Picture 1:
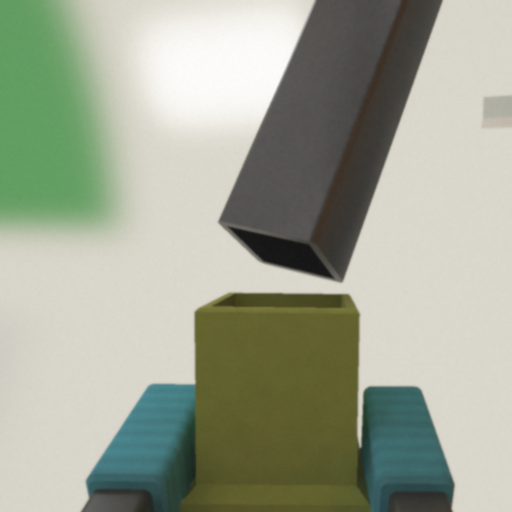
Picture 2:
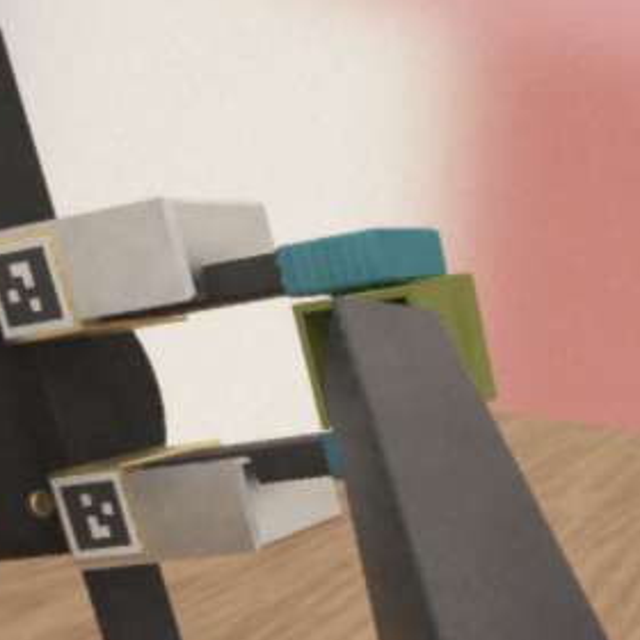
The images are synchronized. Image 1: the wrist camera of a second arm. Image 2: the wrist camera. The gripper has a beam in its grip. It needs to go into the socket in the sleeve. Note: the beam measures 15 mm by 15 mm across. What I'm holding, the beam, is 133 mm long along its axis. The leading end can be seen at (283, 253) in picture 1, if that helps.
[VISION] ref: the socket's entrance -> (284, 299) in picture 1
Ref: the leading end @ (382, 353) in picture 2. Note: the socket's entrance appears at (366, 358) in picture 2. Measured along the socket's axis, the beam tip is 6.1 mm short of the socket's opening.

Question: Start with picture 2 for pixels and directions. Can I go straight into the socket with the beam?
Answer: Not yet. Tilt the beam's tail end 20° toward the top of the picture and 19° further from the camera, pivoting on its leading end. Twist it 21° anticlockwise, as seen from its tail end. Move the beam 4.4 mm further from the camera. Then push it straight in.
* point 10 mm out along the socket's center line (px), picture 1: (284, 224)
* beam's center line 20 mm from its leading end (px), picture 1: (329, 136)
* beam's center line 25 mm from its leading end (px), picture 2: (405, 417)
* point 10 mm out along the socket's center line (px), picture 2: (344, 363)
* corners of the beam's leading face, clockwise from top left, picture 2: (333, 294), (441, 310), (427, 407), (322, 395)
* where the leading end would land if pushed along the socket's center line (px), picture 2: (394, 351)
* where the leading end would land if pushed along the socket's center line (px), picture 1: (283, 296)
